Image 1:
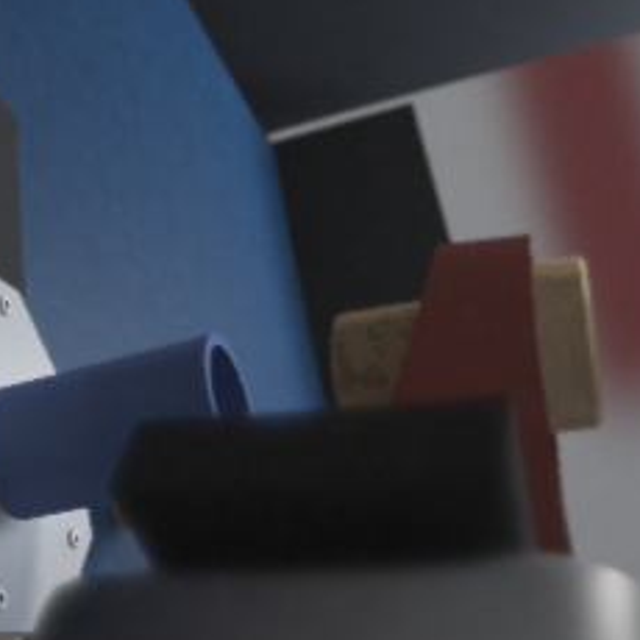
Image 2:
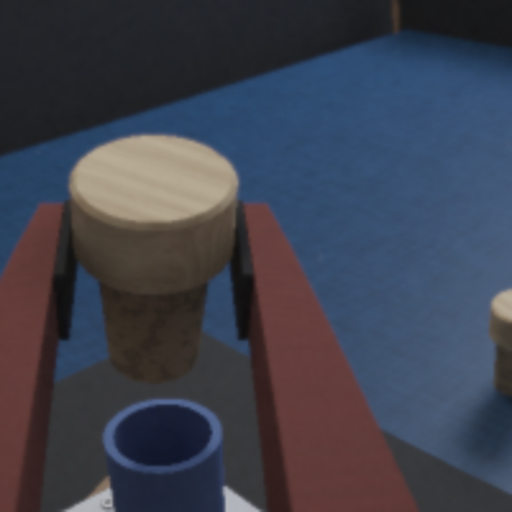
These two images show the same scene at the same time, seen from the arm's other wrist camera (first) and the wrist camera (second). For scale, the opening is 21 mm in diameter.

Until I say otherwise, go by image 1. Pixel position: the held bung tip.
(345, 367)
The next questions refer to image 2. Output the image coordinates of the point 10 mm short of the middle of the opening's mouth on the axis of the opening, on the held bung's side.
(159, 397)
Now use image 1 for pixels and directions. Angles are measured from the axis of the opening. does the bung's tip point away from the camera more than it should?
yes
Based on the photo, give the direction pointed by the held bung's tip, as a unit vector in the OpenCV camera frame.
[-0.99, 0.12, 0.06]
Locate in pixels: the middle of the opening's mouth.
(232, 402)
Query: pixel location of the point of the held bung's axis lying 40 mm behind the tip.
(578, 343)
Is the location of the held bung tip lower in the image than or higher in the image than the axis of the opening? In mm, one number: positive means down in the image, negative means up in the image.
-1
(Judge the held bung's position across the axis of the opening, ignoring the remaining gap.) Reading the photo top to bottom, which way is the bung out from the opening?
Toward the top
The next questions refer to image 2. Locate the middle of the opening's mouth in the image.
(162, 434)
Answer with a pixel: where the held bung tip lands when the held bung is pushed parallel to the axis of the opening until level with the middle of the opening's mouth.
(161, 429)
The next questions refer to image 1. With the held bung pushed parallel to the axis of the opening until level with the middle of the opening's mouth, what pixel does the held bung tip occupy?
(232, 396)
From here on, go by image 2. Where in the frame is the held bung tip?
(153, 351)
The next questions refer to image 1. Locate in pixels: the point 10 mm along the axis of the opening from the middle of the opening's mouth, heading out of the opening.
(286, 389)
